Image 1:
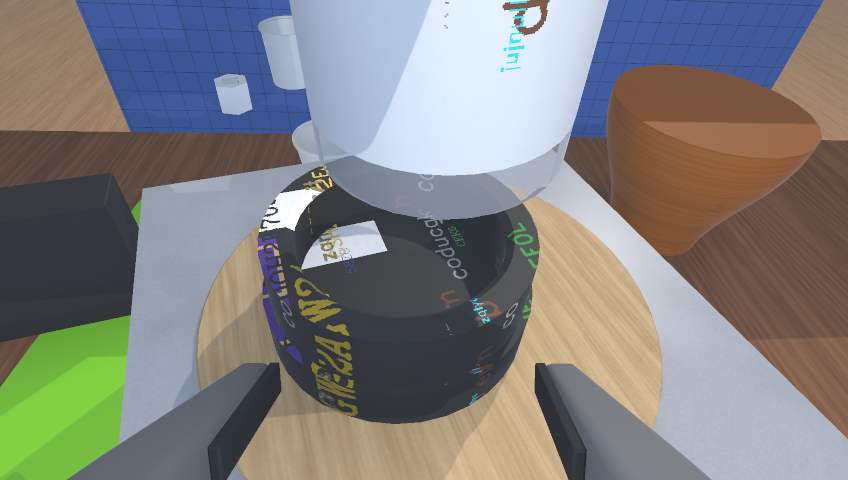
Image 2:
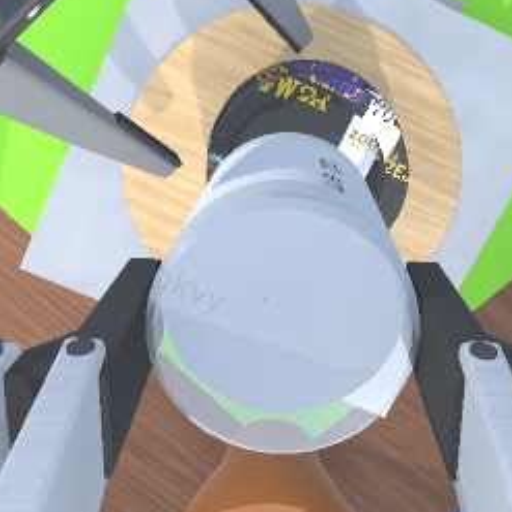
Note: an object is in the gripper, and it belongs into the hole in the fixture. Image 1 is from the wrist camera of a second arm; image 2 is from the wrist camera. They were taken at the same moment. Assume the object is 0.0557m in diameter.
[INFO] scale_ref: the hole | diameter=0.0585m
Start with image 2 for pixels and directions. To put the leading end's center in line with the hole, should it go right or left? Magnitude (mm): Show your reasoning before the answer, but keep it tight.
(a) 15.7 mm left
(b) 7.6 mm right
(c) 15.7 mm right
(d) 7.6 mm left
Leading end at (287, 214), hole at (307, 176)
Gap along the axis ≈ 28.6 mm
Pushed straight in, it lands at (287, 187)
Its miss has a component of 20.5 px left
Scale that way ≈ 2.68 px/mm
Offset = 20.5 / 2.68 = 7.6 mm
Answer: b
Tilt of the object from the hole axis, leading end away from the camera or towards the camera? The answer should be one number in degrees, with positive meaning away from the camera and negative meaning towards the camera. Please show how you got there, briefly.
If it were straight, the object would be seen about 21° from end-on
It's seen about 17° from end-on
Its rear end leans 21 - 17 = 4° towards the camera, so its leading end points away from the camera
Answer: 4
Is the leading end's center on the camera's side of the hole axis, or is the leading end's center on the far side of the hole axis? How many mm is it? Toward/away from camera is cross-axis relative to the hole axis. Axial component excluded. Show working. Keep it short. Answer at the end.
Image 2: leading end at (287, 214), hole at (307, 176)
Image 1: leading end at (439, 141), hole at (401, 226)
Let g be the gap along the axis, d the offset away from image 2's camera, and s the offset to the right in image 2
s ≈ -7.6 mm
In image 2 it looks 11.9 mm out along the axis: 0.3 g + 0.95 d + 0.05 s = 11.9
In image 1 it looks 19.8 mm out along the axis: 0.75 g + 0.49 d + 0.45 s = 19.8
Solving: g = 28.4 mm, d = 4.0 mm
Answer: Far side, 4.0 mm
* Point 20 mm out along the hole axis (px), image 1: (403, 165)
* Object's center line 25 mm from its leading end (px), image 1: (444, 32)
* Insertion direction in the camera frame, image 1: [-0.06, 0.73, 0.68]
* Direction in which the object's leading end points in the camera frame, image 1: [-0.01, 0.69, 0.72]
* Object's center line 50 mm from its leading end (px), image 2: (285, 271)
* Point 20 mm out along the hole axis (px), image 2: (309, 193)
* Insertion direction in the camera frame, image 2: [-0.01, -0.22, 0.97]
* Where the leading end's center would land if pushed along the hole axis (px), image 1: (431, 232)
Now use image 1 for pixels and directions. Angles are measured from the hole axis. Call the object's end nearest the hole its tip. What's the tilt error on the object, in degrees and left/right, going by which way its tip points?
2° right
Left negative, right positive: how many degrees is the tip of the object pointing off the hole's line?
2°
